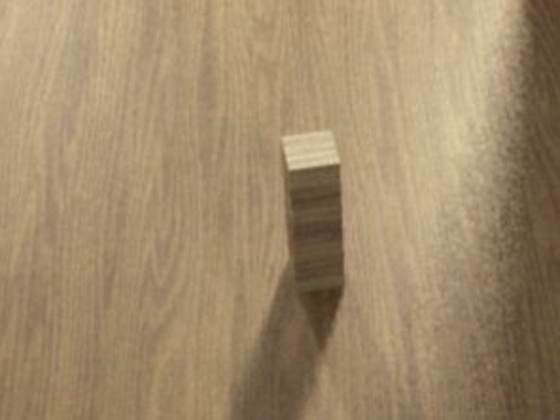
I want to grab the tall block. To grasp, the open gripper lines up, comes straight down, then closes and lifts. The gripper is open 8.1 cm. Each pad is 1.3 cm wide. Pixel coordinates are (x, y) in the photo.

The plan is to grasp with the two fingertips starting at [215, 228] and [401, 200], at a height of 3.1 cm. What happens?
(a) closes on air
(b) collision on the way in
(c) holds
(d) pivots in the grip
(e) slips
c
